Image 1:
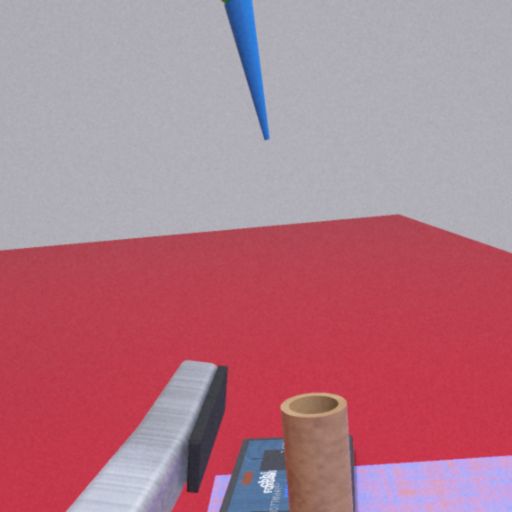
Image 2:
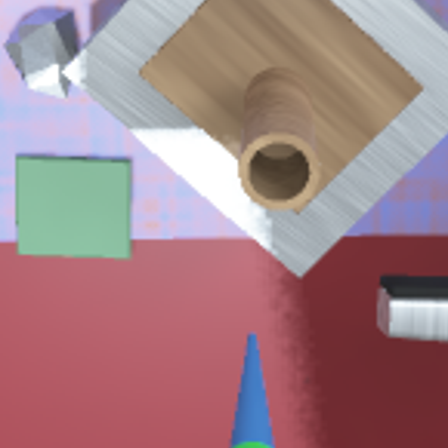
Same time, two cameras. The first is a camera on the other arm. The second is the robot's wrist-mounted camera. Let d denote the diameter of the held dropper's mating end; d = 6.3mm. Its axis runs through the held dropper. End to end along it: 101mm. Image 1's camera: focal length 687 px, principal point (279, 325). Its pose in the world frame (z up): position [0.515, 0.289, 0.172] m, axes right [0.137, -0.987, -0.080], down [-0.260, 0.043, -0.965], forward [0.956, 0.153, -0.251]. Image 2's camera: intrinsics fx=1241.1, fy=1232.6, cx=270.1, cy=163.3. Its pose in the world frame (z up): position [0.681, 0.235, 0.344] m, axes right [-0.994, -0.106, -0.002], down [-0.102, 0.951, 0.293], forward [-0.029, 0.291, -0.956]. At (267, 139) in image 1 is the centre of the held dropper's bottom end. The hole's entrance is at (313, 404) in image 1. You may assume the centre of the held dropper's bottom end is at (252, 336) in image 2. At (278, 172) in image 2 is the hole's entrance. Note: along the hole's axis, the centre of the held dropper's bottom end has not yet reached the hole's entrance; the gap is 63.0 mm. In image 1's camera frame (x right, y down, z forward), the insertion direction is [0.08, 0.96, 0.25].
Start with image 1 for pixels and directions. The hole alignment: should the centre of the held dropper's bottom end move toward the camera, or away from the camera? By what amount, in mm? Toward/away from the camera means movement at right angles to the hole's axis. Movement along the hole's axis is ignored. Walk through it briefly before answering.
Image 1: leading end at (267, 139), hole at (313, 404)
Image 2: leading end at (252, 336), hole at (278, 172)
Let g be the gap along the axis, d the offset away from image 1's camera, and s the offset to the right in image 1
s ≈ -6.1 mm
In image 1 it looks 60.3 mm out along the axis: 0.93 g + 0.36 d + 0.01 s = 60.3
In image 2 it looks -4.3 mm across the axis (right is positive): -1.0 d - 0.01 s = -4.3
Solving: g = 63.2 mm, d = 4.4 mm
Answer: toward, 4.4 mm
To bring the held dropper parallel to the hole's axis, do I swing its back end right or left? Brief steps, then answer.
Leading end at (267, 139)
20 mm back along its center line: (247, 47)
If it were straight, that would be at (259, 46)
The difference has a component of 11.8 px left
At about 4.55 px/mm, that's 11.8 / 4.55 = 2.6 mm
Its back end leans asin(2.6 / 20) = 7° that way, so its leading end points right
Answer: right
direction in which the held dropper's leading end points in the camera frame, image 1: [0.21, 0.94, 0.26]
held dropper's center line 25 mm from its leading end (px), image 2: (251, 438)
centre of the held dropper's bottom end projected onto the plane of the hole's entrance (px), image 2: (257, 201)
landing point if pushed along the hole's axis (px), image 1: (288, 399)
